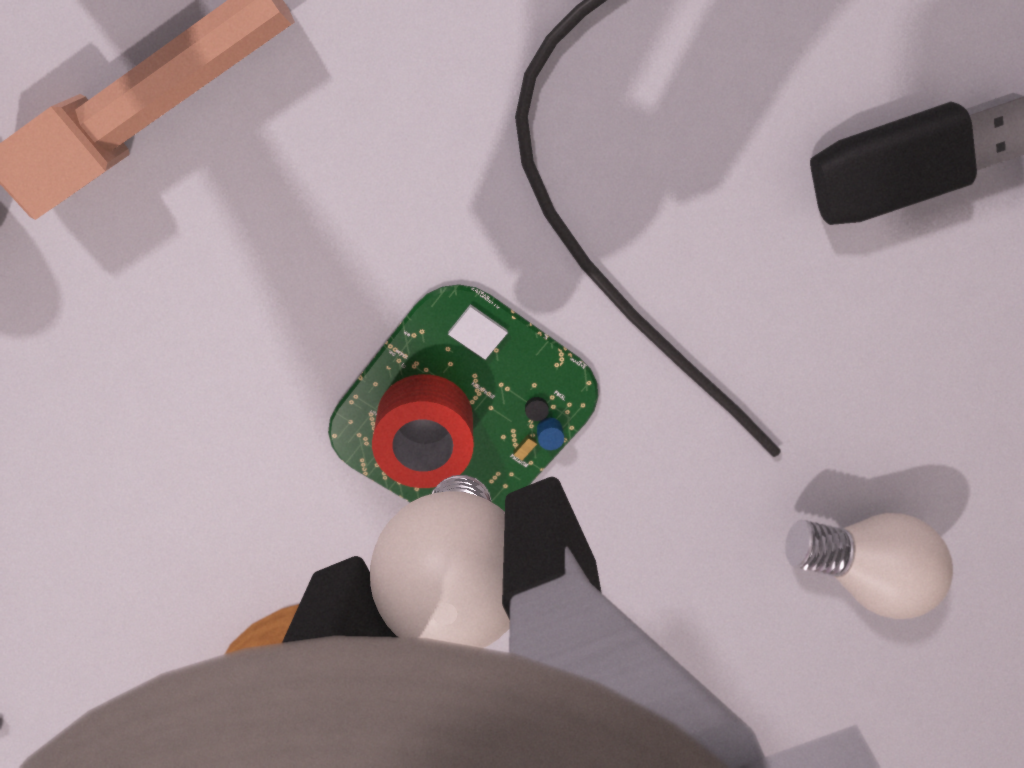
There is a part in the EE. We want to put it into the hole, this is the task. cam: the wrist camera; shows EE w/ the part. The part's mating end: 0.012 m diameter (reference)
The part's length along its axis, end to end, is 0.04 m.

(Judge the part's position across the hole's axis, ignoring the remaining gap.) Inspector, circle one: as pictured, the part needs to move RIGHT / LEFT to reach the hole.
Left
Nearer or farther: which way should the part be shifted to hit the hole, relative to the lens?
Farther
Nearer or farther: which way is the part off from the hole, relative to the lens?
Nearer
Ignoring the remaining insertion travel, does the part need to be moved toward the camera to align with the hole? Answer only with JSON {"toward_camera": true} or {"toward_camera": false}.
{"toward_camera": false}
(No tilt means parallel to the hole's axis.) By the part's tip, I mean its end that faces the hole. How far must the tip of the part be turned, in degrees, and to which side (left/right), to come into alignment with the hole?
3.9 degrees, left
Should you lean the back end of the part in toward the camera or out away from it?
away
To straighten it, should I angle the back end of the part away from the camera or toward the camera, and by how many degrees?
Away from the camera, 10.5 degrees
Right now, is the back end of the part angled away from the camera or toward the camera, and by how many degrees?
Toward the camera, 10.5 degrees
